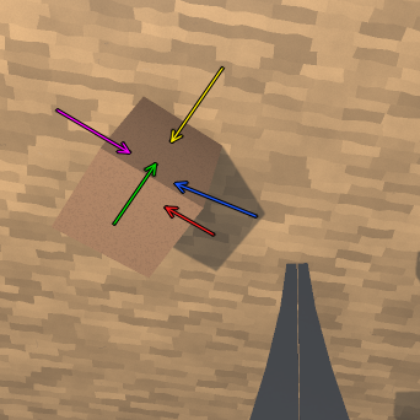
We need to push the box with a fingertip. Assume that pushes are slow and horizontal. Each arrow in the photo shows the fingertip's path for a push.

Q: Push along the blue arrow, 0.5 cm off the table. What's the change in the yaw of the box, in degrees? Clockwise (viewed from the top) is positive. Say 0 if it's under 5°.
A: 21
